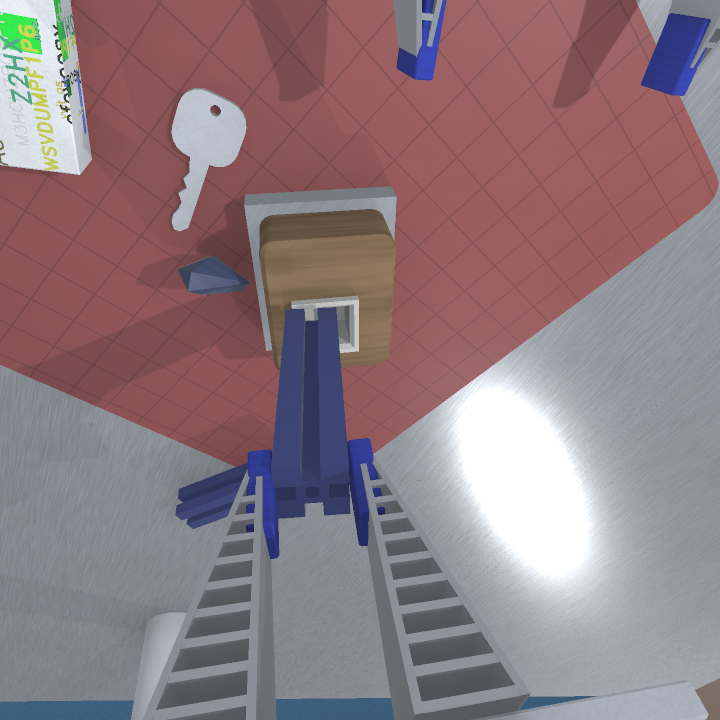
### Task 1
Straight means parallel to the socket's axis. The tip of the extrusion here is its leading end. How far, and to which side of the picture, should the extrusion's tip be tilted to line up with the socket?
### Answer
4° to the left
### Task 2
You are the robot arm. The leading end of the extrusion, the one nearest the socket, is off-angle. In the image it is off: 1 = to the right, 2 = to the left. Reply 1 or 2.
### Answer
1
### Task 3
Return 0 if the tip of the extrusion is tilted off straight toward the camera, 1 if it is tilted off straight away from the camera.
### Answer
1
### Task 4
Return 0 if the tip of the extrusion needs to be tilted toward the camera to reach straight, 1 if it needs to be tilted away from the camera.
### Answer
0
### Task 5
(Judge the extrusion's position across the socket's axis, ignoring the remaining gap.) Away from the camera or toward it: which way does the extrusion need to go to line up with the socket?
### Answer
away
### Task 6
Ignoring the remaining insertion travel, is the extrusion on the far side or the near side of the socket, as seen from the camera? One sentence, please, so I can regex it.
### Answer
It is on the near side.
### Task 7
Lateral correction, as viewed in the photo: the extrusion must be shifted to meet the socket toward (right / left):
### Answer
Right
